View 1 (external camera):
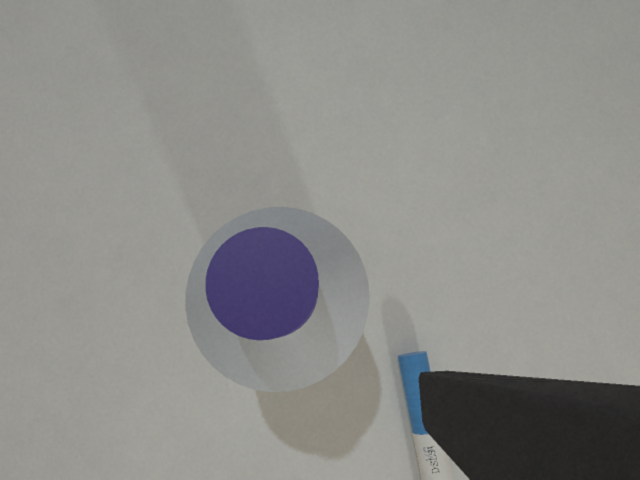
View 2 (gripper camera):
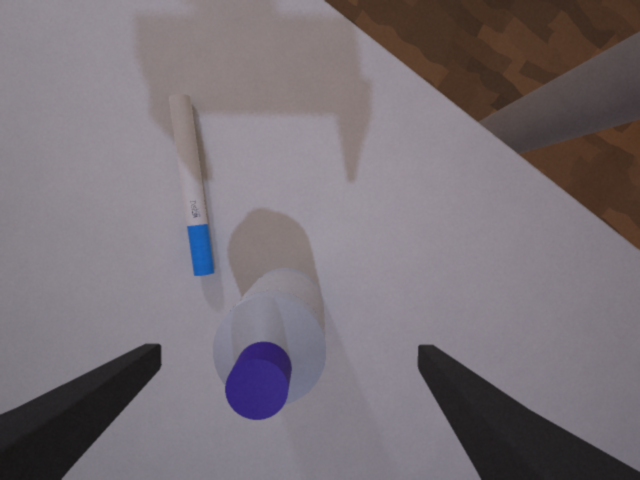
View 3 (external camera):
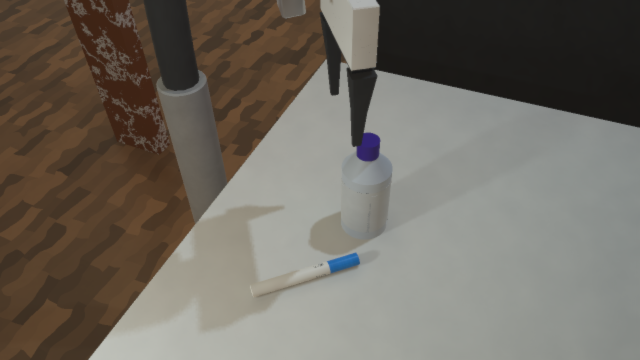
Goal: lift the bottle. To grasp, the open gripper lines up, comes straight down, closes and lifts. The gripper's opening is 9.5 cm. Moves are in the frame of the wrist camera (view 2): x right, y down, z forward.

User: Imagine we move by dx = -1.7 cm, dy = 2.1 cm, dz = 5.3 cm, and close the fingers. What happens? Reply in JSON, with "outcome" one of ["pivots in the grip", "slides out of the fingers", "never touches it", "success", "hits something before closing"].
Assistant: {"outcome": "success"}

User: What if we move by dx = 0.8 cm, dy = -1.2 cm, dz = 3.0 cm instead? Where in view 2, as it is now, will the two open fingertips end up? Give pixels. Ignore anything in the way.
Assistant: [207, 308] and [417, 309]

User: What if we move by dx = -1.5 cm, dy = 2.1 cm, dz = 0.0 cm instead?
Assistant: [120, 412] and [376, 413]

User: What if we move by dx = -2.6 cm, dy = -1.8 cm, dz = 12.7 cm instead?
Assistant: [200, 274] and [334, 275]

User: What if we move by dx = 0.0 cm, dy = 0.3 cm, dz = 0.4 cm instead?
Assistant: [165, 361] and [415, 362]

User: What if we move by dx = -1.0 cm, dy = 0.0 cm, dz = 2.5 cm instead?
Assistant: [163, 337] and [380, 338]

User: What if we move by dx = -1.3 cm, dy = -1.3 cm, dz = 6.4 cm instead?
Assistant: [187, 295] and [362, 295]

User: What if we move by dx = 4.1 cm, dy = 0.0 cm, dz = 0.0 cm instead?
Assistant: [272, 355] and [528, 356]
